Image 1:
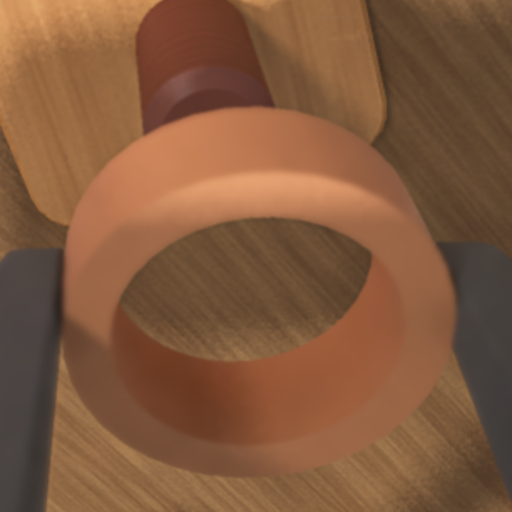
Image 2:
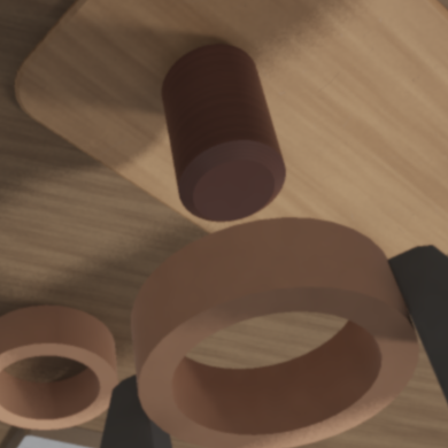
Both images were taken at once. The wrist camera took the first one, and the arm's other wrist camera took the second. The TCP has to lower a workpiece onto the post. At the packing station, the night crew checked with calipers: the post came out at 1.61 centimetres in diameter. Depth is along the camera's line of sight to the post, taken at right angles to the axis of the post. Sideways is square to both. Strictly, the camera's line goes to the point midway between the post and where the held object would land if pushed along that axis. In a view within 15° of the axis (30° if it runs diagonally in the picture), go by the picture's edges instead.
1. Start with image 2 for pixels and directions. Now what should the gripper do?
It's lined up and straight, so guide it straight on.
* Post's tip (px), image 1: [211, 134]
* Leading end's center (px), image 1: [239, 260]
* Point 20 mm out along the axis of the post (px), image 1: [231, 227]
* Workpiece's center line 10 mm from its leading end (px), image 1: [253, 325]
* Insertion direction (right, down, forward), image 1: [0.03, -0.48, 0.88]
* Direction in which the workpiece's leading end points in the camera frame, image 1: [0.03, -0.48, 0.88]
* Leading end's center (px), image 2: [257, 310]
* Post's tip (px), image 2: [233, 191]
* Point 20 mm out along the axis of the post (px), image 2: [255, 286]
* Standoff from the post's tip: 24.9 mm
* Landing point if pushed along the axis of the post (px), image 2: [230, 189]
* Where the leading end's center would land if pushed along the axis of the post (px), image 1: [213, 139]
